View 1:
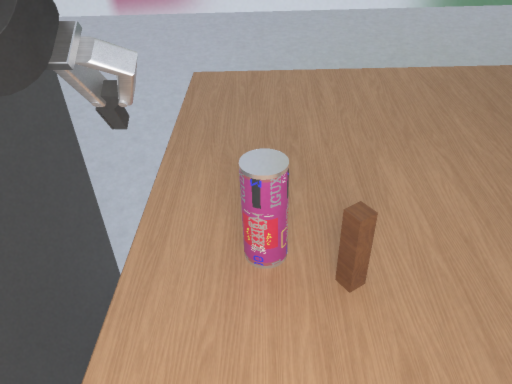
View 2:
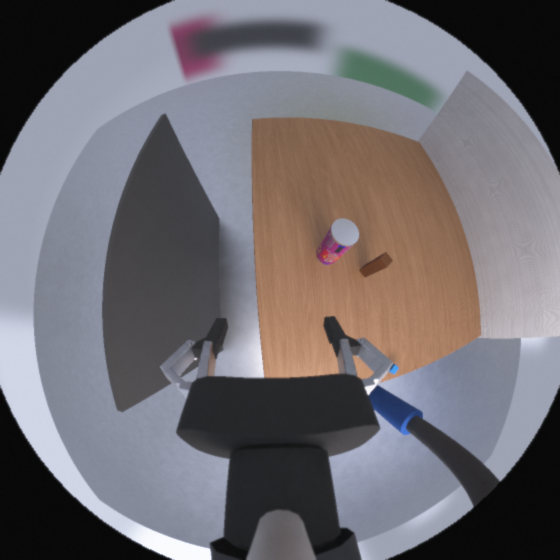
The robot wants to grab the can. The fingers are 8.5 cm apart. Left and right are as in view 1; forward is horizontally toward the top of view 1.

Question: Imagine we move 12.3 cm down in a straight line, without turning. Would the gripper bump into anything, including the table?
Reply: No.
